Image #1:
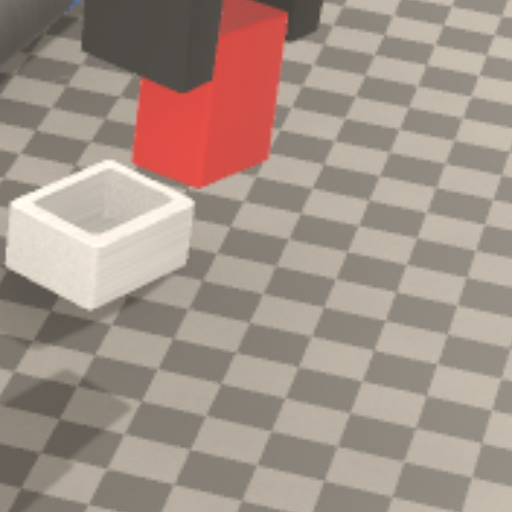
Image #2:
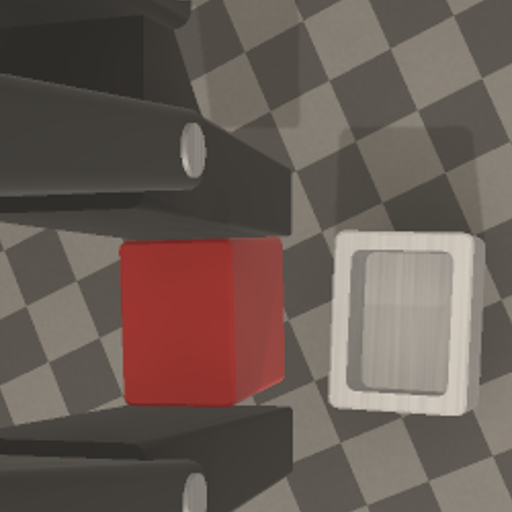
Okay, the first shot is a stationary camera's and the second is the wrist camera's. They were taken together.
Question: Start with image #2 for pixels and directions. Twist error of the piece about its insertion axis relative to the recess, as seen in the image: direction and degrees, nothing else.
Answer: counterclockwise 2.6°

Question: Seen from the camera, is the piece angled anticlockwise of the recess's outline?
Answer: Yes

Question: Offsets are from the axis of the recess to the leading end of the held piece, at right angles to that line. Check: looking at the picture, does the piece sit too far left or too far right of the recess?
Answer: Too far left

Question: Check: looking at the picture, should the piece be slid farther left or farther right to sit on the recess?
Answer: Farther right

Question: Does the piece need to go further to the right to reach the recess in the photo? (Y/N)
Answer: Y

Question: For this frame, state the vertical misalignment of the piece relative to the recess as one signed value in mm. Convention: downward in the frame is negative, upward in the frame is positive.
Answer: +1.8 mm

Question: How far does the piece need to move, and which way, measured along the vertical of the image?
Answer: 1.8 mm toward the bottom

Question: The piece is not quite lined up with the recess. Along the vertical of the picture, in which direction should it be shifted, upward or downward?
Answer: Downward

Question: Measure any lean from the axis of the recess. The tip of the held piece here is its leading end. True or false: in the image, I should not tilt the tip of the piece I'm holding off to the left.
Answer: True

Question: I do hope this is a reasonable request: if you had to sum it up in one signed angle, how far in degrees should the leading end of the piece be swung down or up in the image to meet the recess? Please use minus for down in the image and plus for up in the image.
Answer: -3.9°

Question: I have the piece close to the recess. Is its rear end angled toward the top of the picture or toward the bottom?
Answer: Bottom

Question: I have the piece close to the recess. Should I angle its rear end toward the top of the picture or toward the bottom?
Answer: Top
